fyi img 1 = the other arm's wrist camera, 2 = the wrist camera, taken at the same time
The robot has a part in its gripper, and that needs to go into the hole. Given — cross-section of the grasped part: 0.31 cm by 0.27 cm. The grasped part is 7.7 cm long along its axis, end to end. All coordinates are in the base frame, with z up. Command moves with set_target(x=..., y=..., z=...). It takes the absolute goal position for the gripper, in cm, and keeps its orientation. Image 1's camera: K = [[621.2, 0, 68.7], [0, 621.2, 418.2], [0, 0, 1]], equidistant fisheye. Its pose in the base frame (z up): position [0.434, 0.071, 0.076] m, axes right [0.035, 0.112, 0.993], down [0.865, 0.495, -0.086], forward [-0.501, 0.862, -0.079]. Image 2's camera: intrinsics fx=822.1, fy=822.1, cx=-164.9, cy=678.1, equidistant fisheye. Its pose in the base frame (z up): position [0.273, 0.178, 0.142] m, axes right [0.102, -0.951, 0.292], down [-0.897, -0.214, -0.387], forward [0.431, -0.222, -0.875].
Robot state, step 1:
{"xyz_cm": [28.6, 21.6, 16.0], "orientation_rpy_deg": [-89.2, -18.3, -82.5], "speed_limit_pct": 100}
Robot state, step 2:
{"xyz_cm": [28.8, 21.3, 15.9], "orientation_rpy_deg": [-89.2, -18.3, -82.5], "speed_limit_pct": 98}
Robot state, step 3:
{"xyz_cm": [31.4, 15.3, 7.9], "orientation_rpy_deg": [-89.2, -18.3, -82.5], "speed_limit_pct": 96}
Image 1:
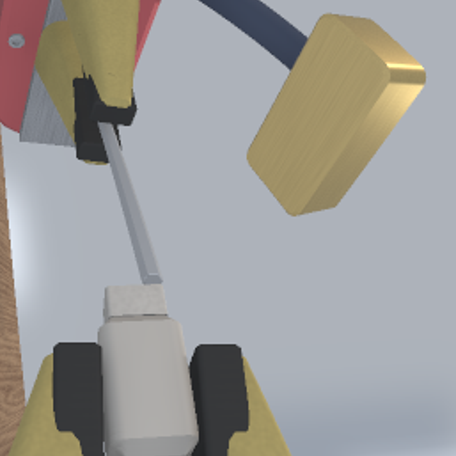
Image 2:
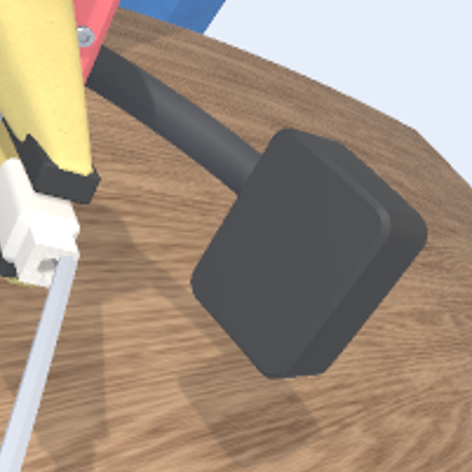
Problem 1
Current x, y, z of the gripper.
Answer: [31.4, 15.3, 7.9]
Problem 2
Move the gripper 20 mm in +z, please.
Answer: set_target(x=31.4, y=15.3, z=9.9)
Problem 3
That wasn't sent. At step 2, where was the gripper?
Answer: [28.8, 21.3, 15.9]
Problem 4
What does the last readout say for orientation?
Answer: [-89.2, -18.3, -82.5]
